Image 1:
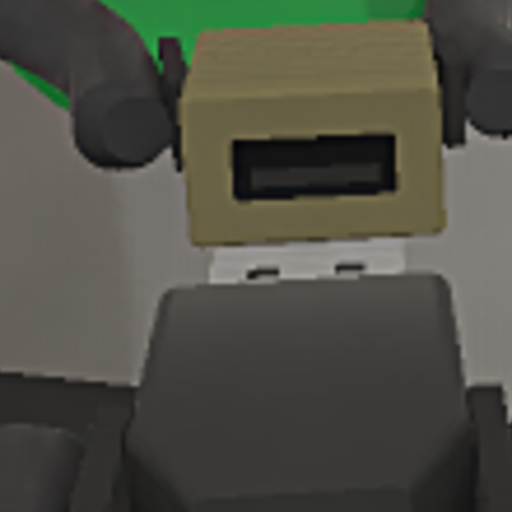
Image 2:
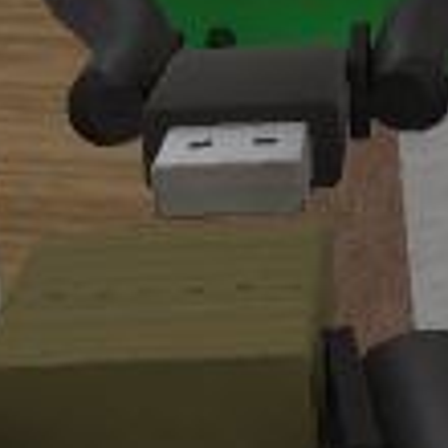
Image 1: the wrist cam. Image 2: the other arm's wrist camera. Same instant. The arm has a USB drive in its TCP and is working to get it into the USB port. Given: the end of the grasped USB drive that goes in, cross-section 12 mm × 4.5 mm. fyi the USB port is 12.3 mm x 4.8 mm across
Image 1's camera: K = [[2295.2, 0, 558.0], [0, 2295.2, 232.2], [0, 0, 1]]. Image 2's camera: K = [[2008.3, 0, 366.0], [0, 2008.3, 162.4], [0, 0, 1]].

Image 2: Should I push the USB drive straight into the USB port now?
Yes. It's lined up and straight, so slide it straight in.
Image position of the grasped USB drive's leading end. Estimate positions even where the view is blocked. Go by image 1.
(310, 276)
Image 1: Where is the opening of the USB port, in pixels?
(314, 167)
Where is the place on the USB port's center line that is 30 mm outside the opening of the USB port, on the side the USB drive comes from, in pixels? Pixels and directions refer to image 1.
(309, 292)
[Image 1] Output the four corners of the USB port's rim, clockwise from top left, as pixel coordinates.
(229, 140), (394, 131), (397, 193), (234, 202)
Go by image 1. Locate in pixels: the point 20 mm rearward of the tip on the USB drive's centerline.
(306, 388)
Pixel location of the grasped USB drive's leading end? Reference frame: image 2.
(228, 189)
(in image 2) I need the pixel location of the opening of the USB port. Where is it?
(190, 309)
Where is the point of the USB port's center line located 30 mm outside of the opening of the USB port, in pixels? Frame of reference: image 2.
(231, 180)
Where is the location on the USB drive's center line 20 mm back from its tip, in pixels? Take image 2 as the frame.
(248, 124)
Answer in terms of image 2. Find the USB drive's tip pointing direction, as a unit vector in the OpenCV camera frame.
[-0.03, 0.28, -0.96]
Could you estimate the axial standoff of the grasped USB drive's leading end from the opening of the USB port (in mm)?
27
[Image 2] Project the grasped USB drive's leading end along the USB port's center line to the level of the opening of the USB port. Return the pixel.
(190, 307)
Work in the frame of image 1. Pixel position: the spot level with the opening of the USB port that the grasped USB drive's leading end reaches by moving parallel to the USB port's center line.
(314, 165)
